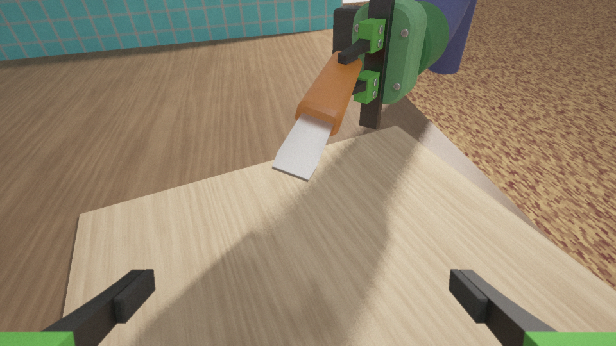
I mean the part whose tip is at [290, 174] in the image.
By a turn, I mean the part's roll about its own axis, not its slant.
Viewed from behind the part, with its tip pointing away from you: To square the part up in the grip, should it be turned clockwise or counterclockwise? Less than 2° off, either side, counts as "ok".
Clockwise

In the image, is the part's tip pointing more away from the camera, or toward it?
Toward

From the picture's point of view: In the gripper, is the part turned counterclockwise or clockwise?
Clockwise
